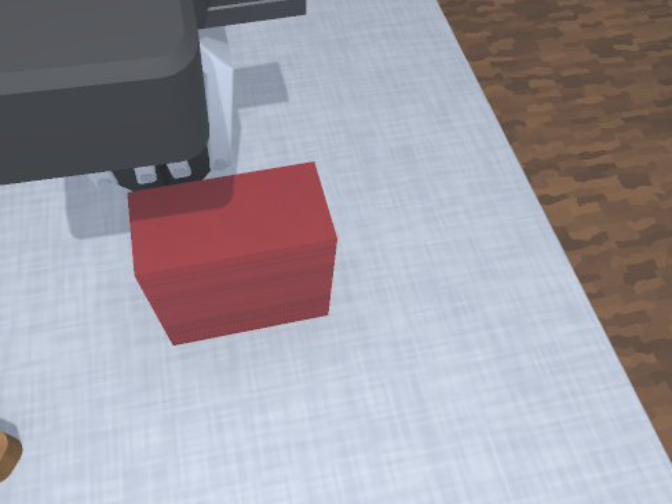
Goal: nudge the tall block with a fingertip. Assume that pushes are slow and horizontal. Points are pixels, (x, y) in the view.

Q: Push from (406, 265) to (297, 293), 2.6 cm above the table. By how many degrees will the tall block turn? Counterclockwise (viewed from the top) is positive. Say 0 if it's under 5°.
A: -12
